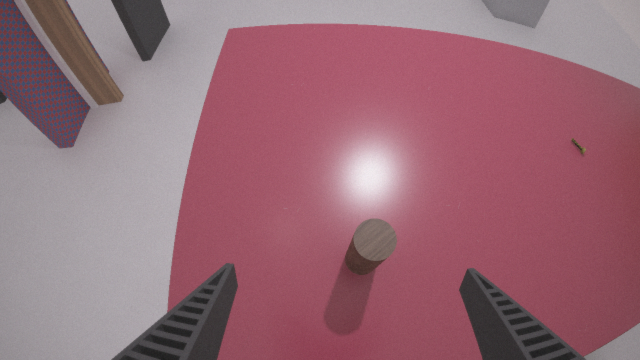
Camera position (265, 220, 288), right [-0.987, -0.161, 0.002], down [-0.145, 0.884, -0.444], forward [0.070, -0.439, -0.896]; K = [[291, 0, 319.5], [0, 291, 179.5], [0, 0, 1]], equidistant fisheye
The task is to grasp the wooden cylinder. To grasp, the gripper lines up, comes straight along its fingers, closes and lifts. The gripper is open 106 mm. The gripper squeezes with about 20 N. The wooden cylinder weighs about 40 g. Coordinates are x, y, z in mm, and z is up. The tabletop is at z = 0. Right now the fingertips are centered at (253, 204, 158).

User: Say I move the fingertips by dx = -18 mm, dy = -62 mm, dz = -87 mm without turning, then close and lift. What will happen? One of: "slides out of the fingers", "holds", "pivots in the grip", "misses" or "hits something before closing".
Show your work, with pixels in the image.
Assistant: Open fingertips: (306, 218) and (435, 221)
Their height above the table: 71 mm
Way in: clear.
The fingers overlap it by 18 mm from their tips.
Width at the pads: 33 mm
Once gripped, the pads press on it head-on.
Weight: about 40 g
Center of mass: (367, 250)
The pads can hold that.
Answer: holds

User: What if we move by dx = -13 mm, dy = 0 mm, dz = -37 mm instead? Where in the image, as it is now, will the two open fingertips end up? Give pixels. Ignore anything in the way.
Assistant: (275, 288) and (454, 289)

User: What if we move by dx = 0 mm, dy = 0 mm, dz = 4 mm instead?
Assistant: (233, 273) and (467, 278)
